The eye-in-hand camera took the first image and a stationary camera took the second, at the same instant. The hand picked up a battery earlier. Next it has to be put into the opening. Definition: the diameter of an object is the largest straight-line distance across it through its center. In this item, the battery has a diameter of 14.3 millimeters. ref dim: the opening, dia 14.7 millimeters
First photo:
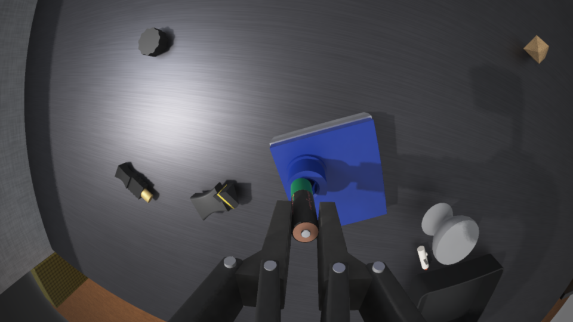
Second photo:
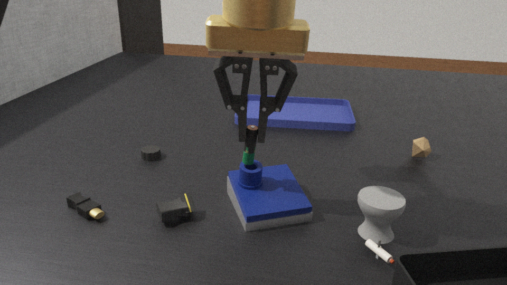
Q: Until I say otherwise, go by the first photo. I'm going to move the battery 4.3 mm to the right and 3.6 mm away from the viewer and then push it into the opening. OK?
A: No. Swing the battery's rear end 3° to the left and 2° away from the viewer, pivoting on its tip. Then make that move, and slide it straight in.
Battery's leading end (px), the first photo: (301, 187)
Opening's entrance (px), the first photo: (307, 189)
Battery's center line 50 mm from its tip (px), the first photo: (305, 232)
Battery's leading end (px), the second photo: (247, 162)
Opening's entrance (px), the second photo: (251, 165)
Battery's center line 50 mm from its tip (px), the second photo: (252, 127)
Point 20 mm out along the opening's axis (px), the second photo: (252, 152)
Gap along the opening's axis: 3.1 mm
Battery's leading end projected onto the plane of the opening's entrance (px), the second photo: (247, 164)
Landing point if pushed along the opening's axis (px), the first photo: (301, 184)
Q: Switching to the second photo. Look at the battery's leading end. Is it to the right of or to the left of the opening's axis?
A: Left
